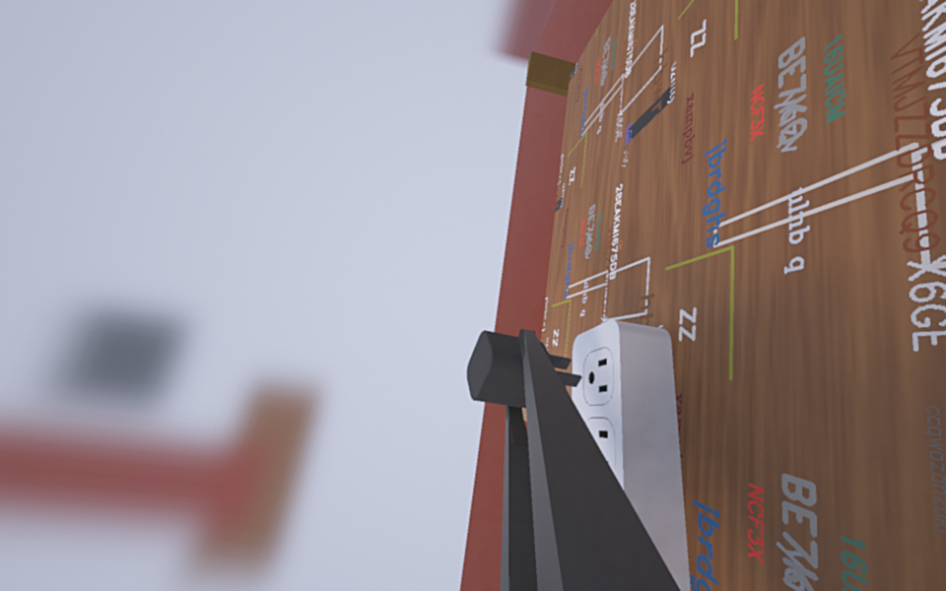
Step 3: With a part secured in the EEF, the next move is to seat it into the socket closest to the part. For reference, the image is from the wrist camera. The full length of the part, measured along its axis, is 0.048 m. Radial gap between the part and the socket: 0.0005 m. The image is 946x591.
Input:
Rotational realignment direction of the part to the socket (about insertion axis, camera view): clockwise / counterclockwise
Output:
clockwise

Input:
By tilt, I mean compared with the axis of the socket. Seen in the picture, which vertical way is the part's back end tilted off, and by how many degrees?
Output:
Up, 2°

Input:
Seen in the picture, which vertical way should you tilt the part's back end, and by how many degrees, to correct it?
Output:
Down, 2°

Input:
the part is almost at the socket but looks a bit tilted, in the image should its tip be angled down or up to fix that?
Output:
its tip should be angled up.

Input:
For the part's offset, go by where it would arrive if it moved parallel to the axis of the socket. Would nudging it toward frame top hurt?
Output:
No

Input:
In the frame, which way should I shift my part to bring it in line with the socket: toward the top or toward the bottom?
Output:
top

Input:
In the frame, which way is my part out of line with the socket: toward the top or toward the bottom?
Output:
bottom

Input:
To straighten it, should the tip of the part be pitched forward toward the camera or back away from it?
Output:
The tip should be pitched forward toward the camera.

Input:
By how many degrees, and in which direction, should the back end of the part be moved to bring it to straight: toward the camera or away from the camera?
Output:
9°, away from the camera

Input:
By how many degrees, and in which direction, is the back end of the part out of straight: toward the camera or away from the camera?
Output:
9°, toward the camera
